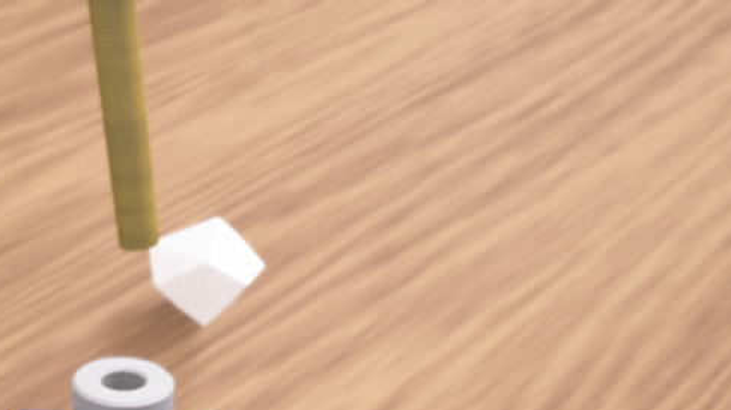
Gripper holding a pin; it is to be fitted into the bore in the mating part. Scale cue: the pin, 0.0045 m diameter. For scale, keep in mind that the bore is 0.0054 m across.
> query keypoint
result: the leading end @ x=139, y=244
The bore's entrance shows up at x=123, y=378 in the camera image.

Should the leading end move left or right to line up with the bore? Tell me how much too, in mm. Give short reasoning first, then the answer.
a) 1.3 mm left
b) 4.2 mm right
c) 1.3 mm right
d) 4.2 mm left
Leading end at x=139, y=244, bore at x=123, y=378
Gap along the axis ≈ 16.4 mm
Pushed straight in, it lands at x=133, y=376
Its miss has a component of 10.6 px right
Scale that way ≈ 8.44 px/mm
Offset = 10.6 / 8.44 = 1.3 mm
Answer: a
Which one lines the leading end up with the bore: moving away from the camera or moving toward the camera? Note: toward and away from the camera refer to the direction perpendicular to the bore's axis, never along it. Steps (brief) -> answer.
Leading end at x=139, y=244, bore at x=123, y=378
Gap along the axis ≈ 16.4 mm
Pushed straight in, it lands at x=133, y=376
Its miss has a component of 2.6 px away from the camera
Scale that way ≈ 3.93 px/mm
Offset = 2.6 / 3.93 = 0.7 mm
Answer: Toward
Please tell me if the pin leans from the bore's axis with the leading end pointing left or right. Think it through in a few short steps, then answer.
Leading end at x=139, y=244
20 mm back along its center line: x=116, y=49
If it were straight, that would be at x=147, y=47
The difference has a component of 30.5 px left
At about 10.25 px/mm, that's 30.5 / 10.25 = 3.0 mm
Its back end leans asin(3.0 / 20) = 9° that way, so its leading end points right
Answer: Right
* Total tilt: 9 deg
